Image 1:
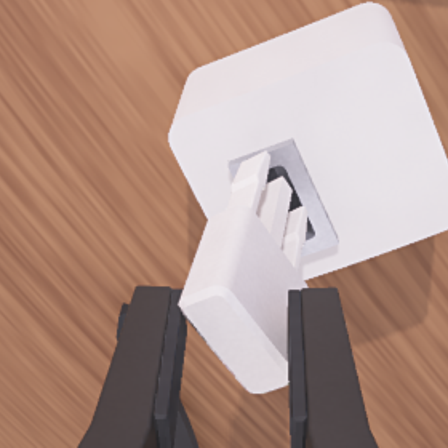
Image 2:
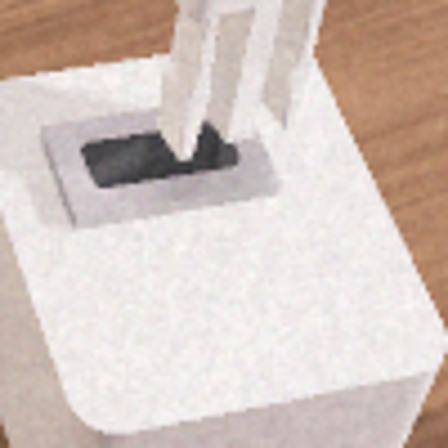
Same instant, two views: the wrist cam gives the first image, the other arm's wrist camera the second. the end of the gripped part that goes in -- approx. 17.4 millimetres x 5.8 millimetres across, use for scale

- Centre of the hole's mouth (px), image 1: (284, 206)
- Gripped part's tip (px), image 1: (274, 188)
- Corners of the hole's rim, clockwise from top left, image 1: (250, 175), (283, 163), (317, 236), (286, 247)
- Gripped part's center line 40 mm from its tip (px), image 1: (243, 320)
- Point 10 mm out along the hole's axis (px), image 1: (284, 232)
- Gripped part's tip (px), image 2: (226, 126)
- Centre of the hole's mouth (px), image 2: (161, 154)
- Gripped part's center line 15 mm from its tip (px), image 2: (246, 32)
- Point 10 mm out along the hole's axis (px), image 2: (175, 100)
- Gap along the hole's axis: 4.5 mm
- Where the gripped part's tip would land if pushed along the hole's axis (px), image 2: (219, 151)
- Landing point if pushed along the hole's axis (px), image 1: (275, 177)
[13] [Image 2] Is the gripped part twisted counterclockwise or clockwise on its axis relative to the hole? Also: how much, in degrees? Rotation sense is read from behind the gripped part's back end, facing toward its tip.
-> Counterclockwise, 9°
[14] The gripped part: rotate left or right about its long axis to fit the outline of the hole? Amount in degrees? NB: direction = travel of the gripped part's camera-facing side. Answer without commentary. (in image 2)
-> Left, 9°
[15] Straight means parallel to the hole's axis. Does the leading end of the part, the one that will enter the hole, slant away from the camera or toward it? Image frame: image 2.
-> toward
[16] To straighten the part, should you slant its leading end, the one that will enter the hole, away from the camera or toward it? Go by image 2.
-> away
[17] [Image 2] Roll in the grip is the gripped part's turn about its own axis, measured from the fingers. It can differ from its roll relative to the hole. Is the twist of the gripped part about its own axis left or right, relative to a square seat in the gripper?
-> Right
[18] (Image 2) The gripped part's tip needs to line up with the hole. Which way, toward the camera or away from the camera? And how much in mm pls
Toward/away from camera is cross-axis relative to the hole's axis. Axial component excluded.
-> Toward, 2.9 mm
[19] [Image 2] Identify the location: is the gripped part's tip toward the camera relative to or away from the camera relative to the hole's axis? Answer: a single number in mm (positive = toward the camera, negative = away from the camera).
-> -2.9
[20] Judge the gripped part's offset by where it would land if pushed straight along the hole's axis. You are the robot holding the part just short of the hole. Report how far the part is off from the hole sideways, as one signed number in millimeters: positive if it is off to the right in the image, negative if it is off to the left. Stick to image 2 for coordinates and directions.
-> +6.5 mm
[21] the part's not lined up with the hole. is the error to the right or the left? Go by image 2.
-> to the right
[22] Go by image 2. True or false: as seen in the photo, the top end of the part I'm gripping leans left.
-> True
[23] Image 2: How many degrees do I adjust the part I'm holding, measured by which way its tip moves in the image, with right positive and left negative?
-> -3°
